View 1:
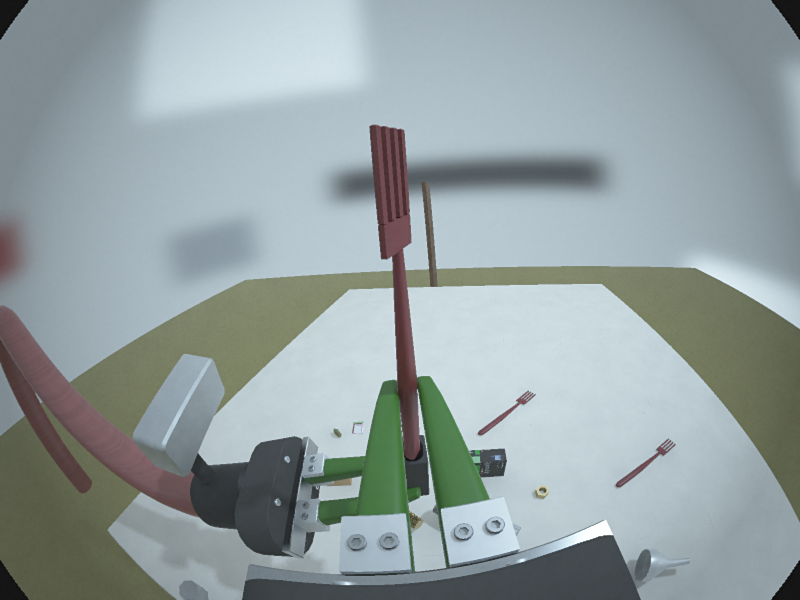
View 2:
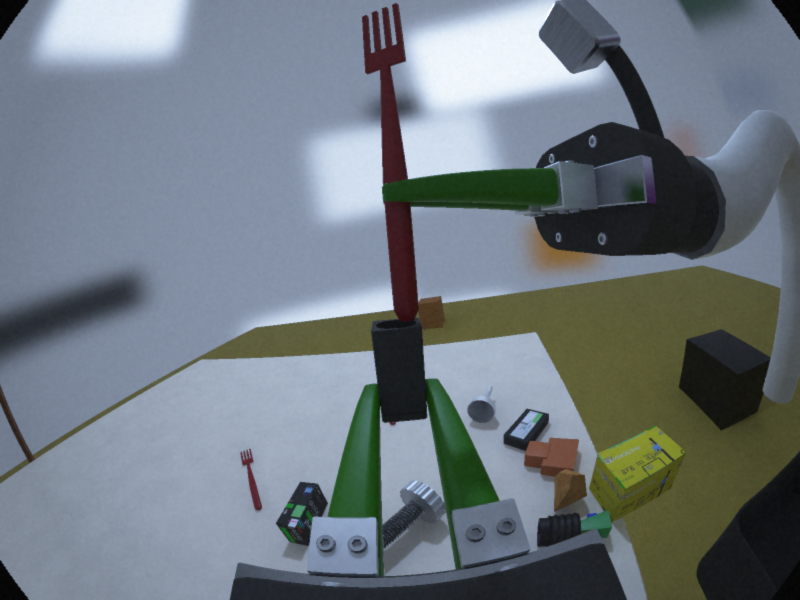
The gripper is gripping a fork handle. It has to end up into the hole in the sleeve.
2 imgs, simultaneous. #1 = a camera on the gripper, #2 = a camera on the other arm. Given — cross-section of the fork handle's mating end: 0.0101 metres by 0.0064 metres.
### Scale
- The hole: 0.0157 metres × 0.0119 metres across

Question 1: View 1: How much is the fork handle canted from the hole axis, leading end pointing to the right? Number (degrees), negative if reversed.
-1.1
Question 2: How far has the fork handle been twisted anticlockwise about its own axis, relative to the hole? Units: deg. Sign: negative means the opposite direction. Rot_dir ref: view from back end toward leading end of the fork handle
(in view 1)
-28.1
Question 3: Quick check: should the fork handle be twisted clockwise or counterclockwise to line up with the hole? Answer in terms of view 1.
counterclockwise
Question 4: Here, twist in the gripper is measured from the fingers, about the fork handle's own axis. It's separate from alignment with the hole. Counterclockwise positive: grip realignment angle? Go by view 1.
+28.1°
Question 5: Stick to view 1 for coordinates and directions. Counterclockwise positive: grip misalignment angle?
-28.1°
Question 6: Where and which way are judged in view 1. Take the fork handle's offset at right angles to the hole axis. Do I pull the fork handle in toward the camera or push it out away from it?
Push it out away from the camera, 4.4 mm.
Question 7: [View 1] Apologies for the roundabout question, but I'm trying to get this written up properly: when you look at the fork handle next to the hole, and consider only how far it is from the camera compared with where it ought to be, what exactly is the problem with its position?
It's too close to the camera
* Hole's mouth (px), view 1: [412, 449]
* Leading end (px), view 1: [412, 455]
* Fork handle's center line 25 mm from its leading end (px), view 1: [410, 425]
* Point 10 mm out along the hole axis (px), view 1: [410, 438]
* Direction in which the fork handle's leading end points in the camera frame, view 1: [0.07, 0.89, 0.44]
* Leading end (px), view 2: [406, 319]
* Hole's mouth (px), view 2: [396, 323]
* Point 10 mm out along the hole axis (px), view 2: [393, 298]
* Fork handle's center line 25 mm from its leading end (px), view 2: [401, 255]
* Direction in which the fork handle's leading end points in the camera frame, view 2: [0.08, 0.98, 0.17]
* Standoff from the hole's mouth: 1.2 mm
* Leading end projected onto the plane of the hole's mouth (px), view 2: [407, 322]
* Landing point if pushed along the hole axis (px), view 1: [412, 456]
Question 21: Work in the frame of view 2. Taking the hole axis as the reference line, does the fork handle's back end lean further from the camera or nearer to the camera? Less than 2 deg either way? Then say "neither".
neither
